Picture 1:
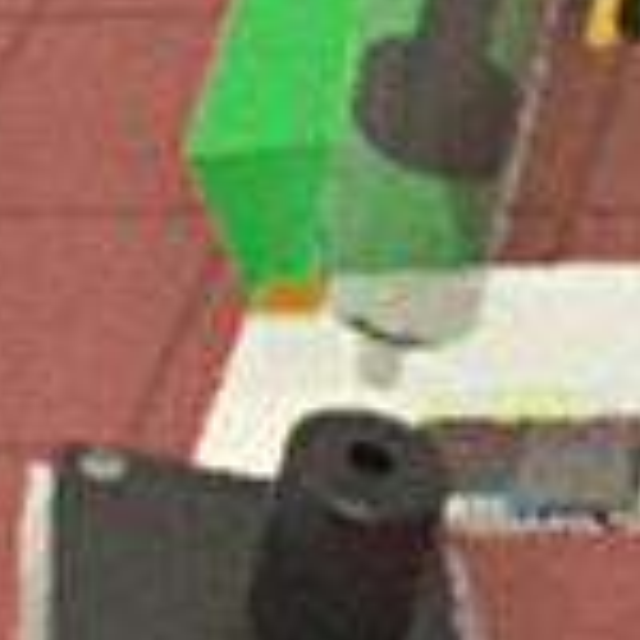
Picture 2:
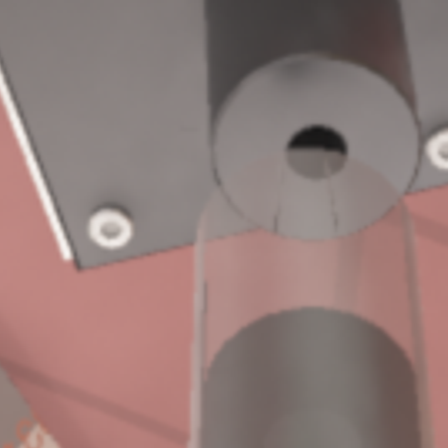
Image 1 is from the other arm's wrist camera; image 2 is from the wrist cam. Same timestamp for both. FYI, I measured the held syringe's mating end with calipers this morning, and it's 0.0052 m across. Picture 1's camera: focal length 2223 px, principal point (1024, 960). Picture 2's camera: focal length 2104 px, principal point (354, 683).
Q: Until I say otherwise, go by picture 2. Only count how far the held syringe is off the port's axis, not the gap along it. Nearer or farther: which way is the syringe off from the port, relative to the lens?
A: Nearer
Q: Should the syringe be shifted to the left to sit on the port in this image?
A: No
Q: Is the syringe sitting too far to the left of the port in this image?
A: Yes
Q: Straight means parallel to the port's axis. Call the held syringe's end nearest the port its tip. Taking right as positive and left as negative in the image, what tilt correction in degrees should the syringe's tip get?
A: -2°
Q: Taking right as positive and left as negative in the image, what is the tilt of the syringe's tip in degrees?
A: 2°
